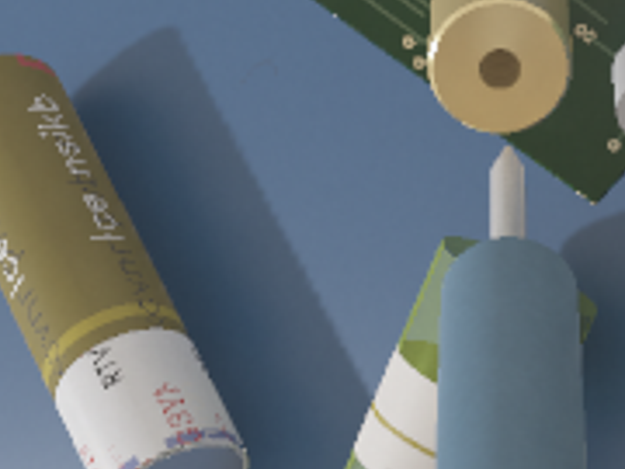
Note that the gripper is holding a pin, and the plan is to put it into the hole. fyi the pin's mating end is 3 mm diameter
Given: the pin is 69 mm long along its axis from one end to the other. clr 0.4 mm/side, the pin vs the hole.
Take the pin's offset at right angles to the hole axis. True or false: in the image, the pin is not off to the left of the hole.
True

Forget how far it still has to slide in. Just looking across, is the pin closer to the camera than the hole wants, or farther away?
farther away
